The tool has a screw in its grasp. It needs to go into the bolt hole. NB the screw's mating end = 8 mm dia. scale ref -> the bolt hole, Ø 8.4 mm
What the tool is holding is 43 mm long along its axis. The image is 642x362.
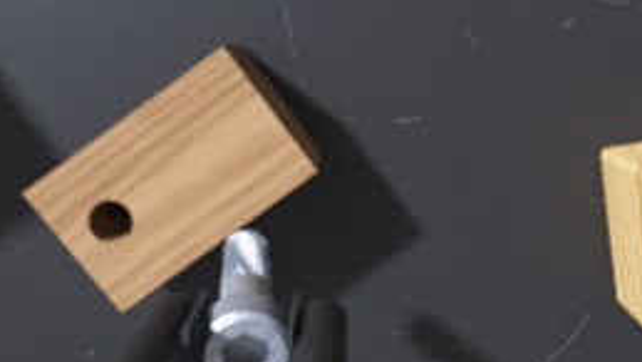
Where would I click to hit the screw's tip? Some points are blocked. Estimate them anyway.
[246, 250]
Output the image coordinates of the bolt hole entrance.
[110, 221]
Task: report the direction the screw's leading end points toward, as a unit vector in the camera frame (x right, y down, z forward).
[-0.18, -0.27, 0.95]
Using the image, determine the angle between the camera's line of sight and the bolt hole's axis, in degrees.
18°
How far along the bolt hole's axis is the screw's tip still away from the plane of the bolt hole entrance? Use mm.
12.5 mm
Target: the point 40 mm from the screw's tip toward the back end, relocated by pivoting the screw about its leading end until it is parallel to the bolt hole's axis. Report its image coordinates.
[215, 321]
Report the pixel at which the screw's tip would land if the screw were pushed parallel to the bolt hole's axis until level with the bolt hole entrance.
[253, 234]
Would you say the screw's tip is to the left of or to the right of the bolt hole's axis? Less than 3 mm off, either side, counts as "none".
right
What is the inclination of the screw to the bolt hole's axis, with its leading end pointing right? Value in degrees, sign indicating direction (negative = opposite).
-6
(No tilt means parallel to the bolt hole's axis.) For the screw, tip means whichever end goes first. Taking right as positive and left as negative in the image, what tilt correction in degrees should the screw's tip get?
6°
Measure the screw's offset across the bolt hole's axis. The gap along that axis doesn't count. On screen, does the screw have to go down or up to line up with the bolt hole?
Up
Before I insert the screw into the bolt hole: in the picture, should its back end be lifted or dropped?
Lifted
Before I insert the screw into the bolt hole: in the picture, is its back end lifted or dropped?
Dropped
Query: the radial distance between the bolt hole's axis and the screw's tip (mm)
26.6 mm
